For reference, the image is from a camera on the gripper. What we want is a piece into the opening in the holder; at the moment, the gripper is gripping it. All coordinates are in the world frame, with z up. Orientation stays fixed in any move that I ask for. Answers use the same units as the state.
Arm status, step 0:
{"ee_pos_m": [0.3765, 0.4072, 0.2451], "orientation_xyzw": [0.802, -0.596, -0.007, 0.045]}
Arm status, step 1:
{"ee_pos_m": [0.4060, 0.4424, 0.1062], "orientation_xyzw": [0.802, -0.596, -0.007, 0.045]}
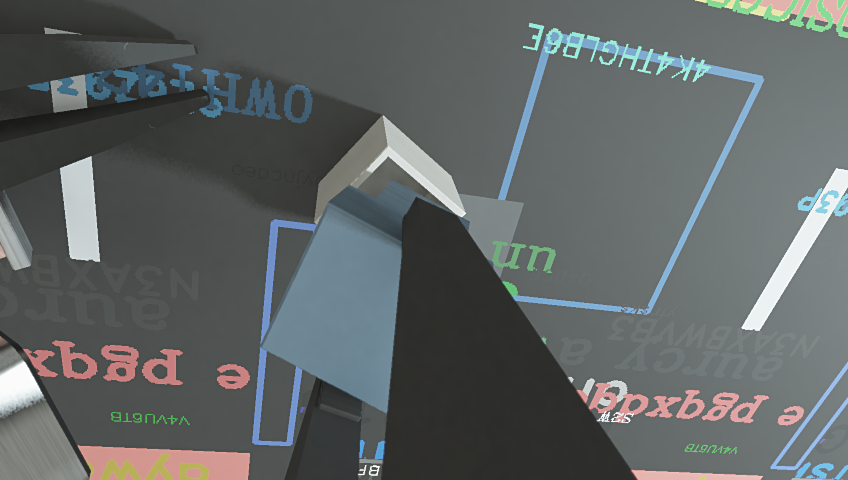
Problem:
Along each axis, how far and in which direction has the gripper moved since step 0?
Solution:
[0.0295, 0.0352, -0.1389]
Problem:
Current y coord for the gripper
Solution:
0.4424
